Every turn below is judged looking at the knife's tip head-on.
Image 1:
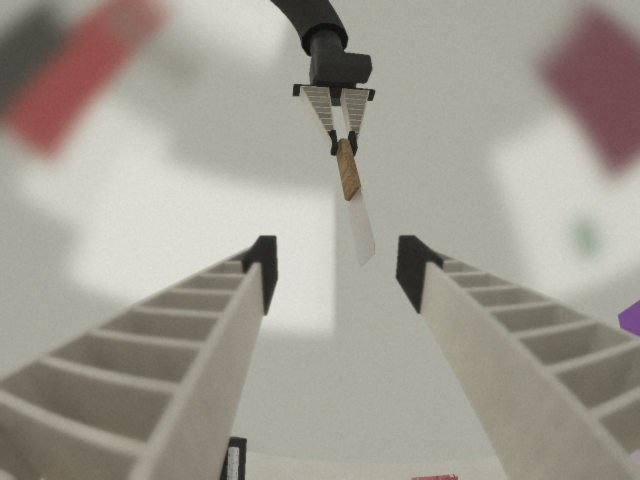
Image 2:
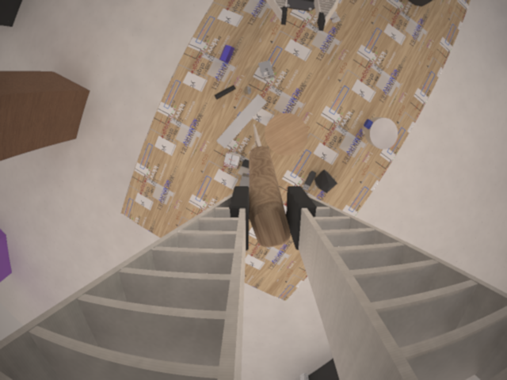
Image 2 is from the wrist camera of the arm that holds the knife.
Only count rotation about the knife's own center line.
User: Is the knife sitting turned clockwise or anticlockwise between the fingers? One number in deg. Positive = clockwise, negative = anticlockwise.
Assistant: 17
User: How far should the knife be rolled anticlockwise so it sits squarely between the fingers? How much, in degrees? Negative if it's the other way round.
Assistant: 17
